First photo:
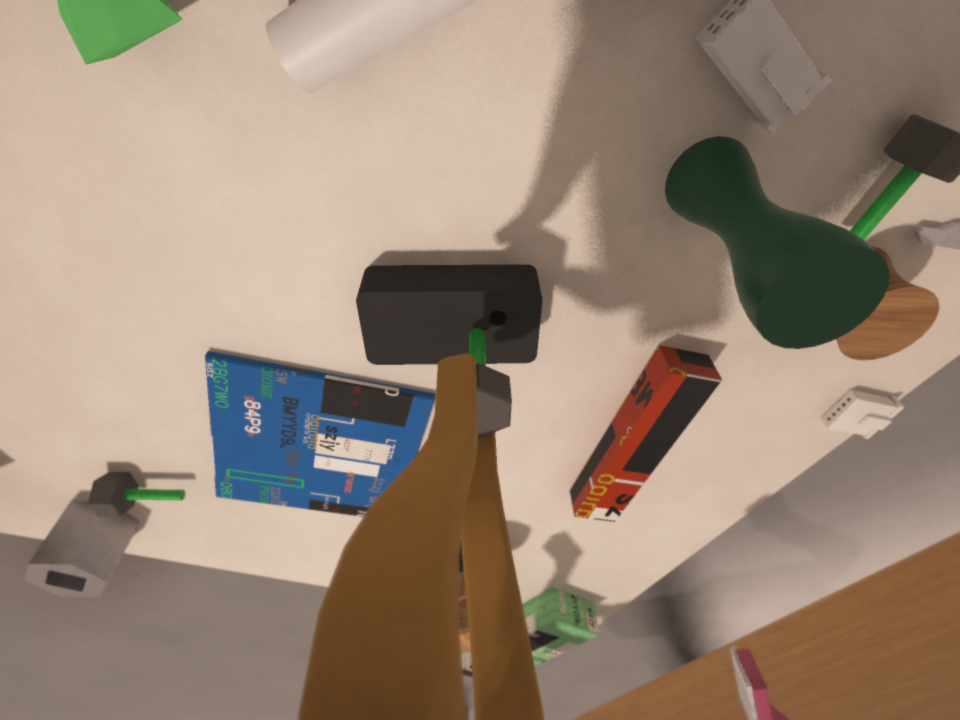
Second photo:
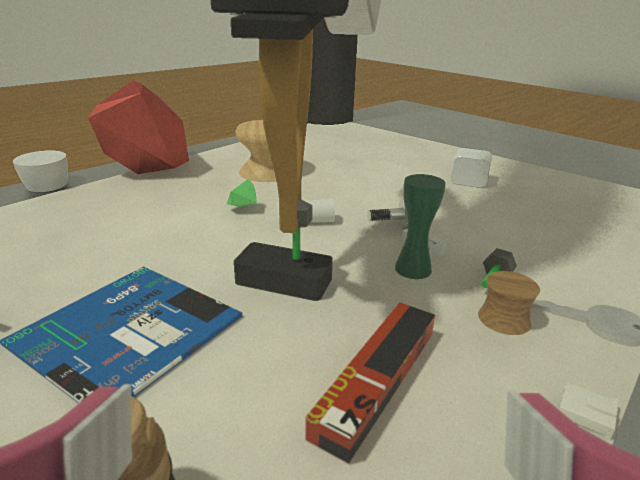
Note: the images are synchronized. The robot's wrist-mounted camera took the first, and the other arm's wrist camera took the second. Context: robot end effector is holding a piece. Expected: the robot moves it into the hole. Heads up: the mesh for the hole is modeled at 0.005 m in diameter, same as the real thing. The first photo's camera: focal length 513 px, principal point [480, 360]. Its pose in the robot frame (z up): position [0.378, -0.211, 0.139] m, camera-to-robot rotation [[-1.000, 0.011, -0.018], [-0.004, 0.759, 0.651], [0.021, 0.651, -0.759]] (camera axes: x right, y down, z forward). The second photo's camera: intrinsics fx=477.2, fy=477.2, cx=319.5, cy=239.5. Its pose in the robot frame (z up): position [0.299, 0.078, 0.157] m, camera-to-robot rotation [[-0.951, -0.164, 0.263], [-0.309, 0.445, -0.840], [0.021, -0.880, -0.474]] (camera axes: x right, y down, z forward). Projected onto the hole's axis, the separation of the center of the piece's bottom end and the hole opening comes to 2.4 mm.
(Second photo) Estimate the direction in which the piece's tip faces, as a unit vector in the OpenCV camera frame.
[-0.02, 0.88, 0.47]
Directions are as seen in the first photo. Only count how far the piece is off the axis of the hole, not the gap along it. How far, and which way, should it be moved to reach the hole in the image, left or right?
5.7 mm right
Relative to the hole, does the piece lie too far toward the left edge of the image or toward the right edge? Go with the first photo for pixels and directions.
It lies too far toward the left edge.
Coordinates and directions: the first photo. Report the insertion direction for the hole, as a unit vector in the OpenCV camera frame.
[-0.02, -0.65, 0.76]
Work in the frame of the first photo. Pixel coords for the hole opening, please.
[497, 318]
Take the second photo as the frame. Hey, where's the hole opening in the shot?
[308, 260]
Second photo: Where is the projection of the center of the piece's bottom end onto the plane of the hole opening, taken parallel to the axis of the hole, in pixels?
[296, 261]
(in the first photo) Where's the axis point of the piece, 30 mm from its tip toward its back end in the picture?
[479, 415]
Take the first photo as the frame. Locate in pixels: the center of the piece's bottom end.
[477, 334]
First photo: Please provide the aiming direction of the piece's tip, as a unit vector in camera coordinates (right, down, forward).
[-0.02, -0.65, 0.76]
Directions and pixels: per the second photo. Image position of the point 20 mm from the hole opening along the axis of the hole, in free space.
[308, 226]
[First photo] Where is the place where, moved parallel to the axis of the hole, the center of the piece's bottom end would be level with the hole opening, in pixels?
[477, 328]
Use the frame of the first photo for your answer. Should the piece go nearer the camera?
Yes
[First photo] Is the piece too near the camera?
No
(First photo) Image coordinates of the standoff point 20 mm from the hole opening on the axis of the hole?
[501, 367]
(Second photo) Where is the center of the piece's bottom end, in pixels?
[296, 257]
